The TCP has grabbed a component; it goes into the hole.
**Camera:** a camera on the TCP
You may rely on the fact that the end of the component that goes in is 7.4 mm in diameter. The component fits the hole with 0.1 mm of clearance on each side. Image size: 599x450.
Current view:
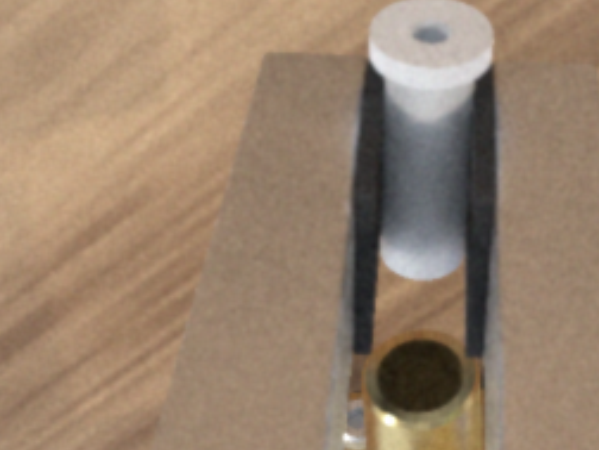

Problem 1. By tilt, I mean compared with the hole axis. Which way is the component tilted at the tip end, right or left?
Left
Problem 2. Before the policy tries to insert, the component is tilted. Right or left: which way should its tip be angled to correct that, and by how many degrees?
Right, 4 degrees
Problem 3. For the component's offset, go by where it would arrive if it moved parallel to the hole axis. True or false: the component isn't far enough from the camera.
False
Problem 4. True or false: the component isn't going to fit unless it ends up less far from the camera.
True
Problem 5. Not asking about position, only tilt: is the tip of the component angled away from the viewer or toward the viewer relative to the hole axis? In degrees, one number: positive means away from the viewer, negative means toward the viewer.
-4
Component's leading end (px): (422, 249)
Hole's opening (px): (420, 375)
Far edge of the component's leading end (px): (420, 220)
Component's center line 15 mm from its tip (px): (428, 113)
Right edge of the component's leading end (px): (464, 248)
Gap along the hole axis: 9 mm
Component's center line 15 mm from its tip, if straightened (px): (416, 122)
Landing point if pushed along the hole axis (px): (425, 314)
